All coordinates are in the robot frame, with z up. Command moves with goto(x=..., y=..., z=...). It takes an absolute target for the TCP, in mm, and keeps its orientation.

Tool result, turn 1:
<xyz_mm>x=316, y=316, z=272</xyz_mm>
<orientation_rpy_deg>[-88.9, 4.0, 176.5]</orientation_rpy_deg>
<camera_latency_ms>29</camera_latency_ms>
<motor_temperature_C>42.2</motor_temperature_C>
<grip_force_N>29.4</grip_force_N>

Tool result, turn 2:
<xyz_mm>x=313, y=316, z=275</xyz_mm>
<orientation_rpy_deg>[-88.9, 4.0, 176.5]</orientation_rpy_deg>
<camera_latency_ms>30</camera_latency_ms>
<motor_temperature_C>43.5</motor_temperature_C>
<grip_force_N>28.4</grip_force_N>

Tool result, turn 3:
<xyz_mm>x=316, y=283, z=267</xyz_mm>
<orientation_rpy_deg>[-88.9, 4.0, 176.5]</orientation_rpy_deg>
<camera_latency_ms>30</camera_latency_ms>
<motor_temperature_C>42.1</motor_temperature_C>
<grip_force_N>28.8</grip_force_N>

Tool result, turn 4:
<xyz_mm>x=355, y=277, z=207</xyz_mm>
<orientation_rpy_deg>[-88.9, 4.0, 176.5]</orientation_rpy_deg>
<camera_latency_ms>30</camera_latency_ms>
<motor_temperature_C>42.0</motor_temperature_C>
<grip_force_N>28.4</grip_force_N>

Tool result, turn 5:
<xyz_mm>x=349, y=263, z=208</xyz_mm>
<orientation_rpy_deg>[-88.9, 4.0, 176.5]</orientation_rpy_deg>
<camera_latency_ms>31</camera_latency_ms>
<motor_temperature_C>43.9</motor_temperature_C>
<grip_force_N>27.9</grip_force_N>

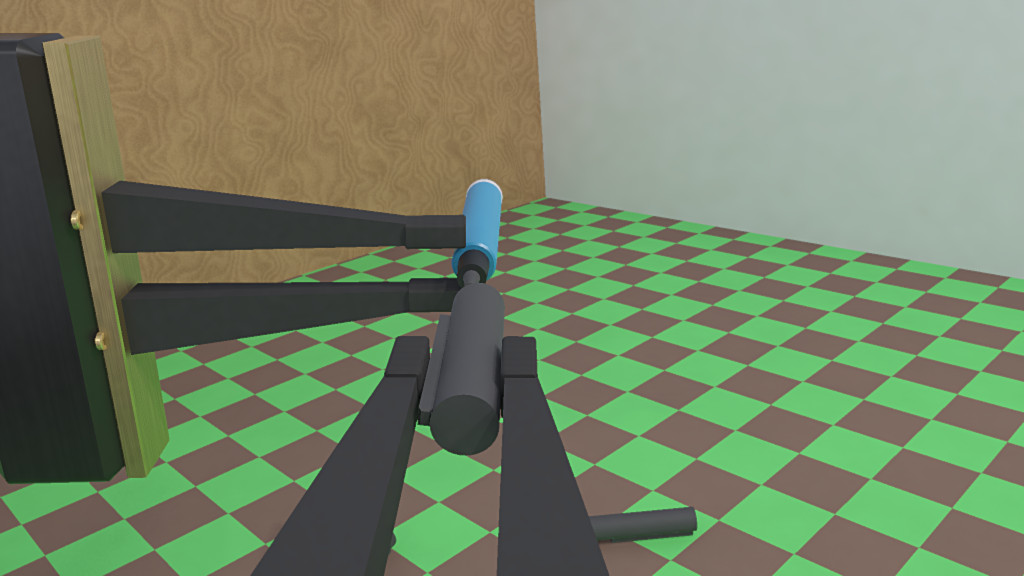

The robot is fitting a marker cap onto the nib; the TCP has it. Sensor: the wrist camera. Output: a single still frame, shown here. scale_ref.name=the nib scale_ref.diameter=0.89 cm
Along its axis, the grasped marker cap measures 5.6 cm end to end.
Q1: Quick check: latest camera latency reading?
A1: 31 ms

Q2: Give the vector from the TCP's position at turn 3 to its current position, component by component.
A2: x=33, y=-20, z=-59
